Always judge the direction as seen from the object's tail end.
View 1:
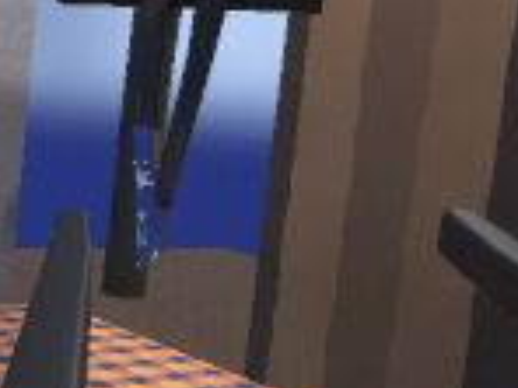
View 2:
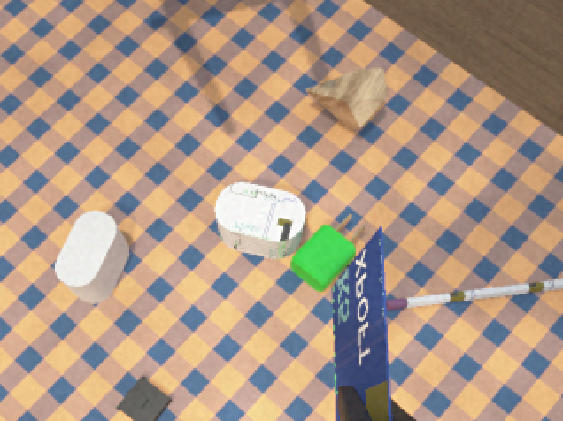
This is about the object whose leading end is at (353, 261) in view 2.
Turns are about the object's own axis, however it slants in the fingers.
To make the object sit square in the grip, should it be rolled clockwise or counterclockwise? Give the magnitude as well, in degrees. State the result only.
7° counterclockwise
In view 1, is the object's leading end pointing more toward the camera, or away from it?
toward
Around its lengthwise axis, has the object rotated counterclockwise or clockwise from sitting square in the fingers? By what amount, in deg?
7° clockwise
